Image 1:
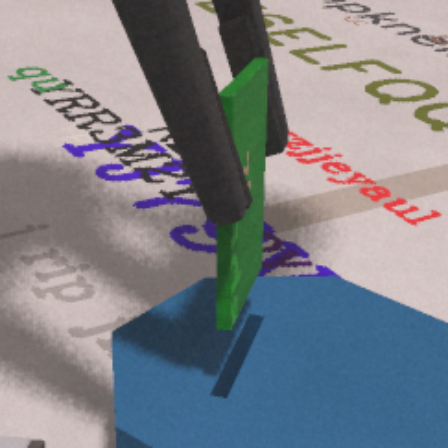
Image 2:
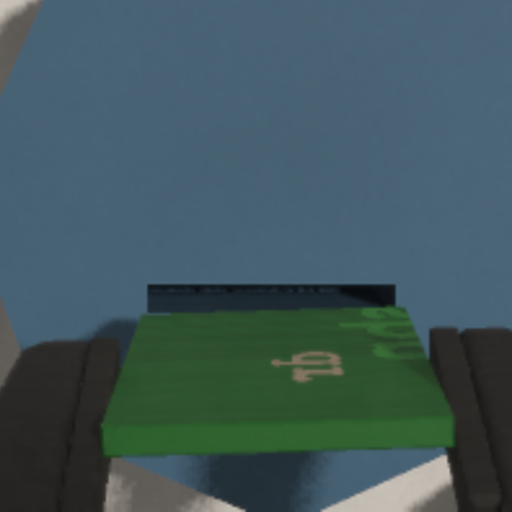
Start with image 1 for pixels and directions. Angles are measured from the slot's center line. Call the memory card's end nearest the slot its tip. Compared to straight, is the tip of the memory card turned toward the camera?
Yes
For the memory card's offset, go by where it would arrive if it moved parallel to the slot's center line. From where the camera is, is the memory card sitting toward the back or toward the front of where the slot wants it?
back
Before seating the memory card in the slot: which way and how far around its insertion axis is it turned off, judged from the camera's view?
counterclockwise 3°
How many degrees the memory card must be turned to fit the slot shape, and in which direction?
3° clockwise
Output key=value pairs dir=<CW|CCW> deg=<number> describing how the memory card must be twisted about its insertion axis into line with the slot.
dir=CW deg=3
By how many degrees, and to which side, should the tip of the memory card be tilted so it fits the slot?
3° to the left
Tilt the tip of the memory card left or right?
Left
